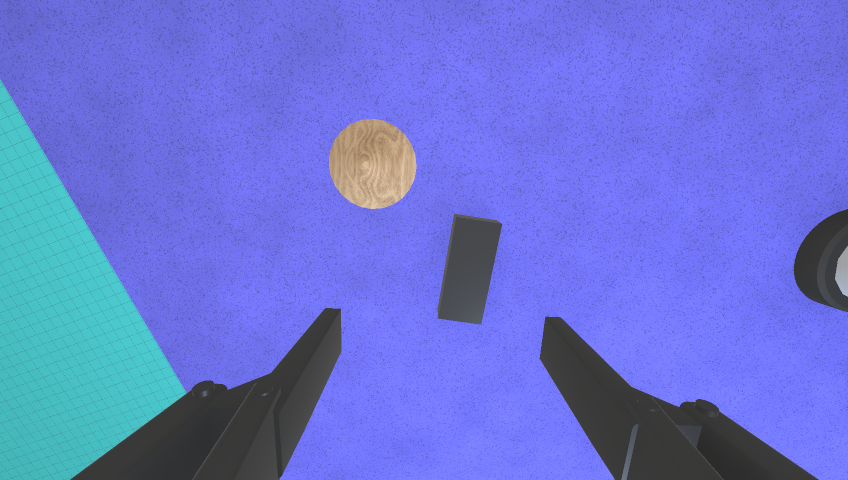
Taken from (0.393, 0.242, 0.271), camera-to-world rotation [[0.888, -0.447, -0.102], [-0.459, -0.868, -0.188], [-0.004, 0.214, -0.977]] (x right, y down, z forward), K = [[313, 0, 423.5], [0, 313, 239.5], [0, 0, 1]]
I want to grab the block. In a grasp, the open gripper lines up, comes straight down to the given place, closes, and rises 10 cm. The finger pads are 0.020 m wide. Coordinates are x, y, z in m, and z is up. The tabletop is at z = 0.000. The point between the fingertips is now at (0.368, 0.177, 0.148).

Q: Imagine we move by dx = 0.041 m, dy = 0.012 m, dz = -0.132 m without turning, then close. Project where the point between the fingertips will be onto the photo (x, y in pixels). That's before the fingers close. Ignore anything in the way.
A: (472, 220)

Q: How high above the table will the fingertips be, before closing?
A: 0.015 m

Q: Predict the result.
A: It's held firmly, and lifts cleanly.

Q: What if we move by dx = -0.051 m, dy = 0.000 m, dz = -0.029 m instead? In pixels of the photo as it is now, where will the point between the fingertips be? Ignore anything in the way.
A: (354, 347)

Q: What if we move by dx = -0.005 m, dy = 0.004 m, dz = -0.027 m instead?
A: (426, 305)

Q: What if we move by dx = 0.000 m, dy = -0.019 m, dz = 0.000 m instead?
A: (461, 369)

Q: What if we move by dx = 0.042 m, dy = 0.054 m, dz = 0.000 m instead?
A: (475, 175)

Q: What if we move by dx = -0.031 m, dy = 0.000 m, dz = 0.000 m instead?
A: (378, 364)

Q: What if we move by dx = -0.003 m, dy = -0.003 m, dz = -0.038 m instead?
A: (435, 306)

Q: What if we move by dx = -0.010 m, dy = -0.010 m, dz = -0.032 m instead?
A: (429, 327)

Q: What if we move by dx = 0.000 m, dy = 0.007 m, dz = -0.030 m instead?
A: (433, 295)
